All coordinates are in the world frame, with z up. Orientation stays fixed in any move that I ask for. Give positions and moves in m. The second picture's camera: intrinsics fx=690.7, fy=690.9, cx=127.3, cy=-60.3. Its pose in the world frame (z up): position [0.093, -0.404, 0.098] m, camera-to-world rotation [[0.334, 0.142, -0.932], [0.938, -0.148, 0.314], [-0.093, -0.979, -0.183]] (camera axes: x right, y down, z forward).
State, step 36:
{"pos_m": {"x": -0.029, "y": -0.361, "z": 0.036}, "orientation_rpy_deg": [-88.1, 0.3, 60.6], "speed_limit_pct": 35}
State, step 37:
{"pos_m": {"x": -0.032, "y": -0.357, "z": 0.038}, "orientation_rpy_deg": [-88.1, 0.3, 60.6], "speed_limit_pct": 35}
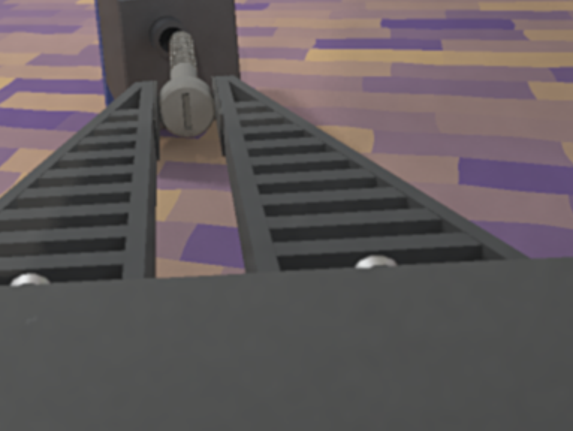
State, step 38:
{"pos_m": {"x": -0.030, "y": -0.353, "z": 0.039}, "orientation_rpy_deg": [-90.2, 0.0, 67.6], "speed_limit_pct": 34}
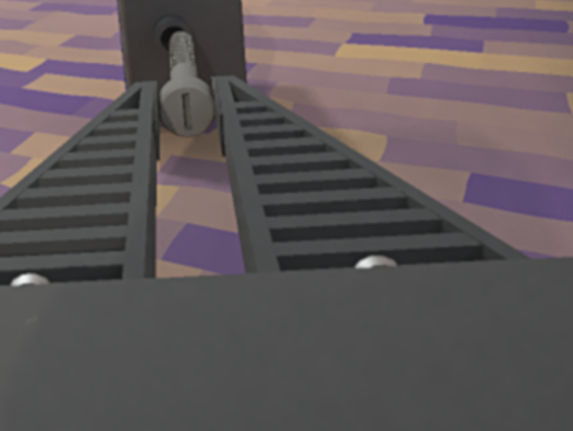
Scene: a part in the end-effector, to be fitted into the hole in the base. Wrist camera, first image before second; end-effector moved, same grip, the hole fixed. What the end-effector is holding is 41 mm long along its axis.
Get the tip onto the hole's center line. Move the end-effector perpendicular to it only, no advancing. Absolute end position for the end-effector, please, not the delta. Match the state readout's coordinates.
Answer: {"x": -0.030, "y": -0.354, "z": 0.039}
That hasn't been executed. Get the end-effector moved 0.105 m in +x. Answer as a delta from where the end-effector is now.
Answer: {"x": 0.105, "y": 0.000, "z": 0.000}
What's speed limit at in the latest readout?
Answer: 34%
